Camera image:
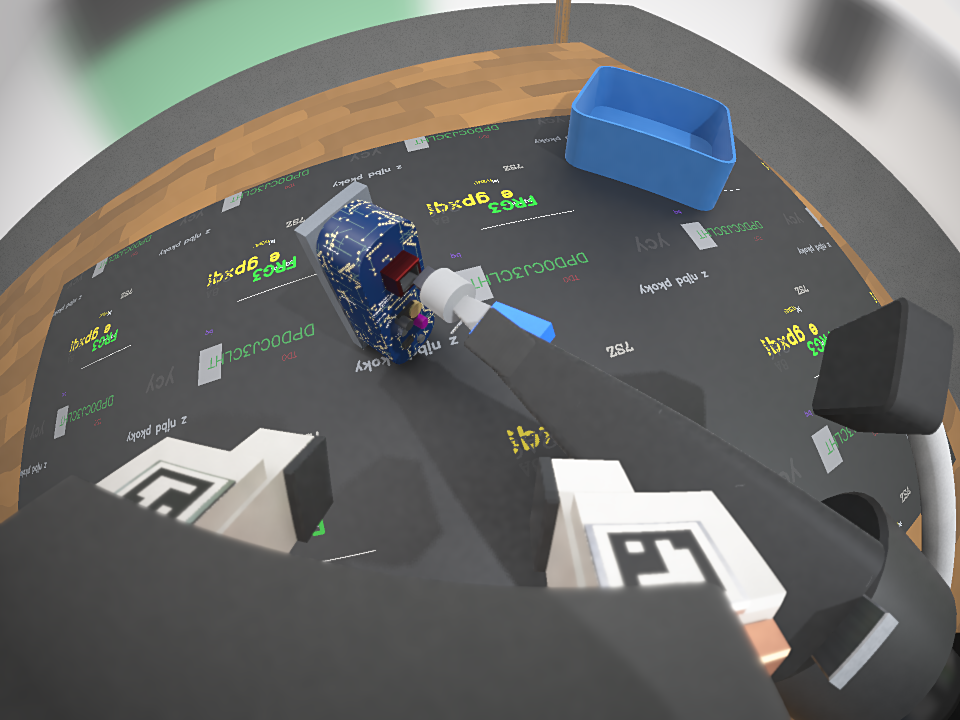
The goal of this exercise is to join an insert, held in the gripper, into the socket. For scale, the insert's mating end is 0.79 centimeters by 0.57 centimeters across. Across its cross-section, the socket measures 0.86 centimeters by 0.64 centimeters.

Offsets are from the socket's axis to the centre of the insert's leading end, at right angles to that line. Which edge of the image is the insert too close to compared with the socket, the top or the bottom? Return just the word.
top
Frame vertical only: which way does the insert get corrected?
Toward the bottom
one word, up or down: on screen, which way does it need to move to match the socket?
down
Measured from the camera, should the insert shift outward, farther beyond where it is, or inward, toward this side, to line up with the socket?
Outward
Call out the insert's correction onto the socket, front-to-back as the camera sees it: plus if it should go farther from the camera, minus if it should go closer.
+3.2 mm
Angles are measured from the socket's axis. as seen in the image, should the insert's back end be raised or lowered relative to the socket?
it should be raised.
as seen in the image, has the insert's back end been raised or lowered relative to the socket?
it's been lowered.
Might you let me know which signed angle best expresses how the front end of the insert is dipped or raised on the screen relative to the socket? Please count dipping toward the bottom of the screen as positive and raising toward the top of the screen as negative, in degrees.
-5°
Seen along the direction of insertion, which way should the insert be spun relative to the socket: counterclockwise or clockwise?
It should be spun clockwise.
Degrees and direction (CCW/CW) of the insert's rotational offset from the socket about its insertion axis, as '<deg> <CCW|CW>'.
16 CCW
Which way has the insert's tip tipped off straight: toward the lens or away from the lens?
Away from the lens, by 9°.
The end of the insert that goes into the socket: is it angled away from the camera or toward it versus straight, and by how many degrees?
Away from the camera, 9°
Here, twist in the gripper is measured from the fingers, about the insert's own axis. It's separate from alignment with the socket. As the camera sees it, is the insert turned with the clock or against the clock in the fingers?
with
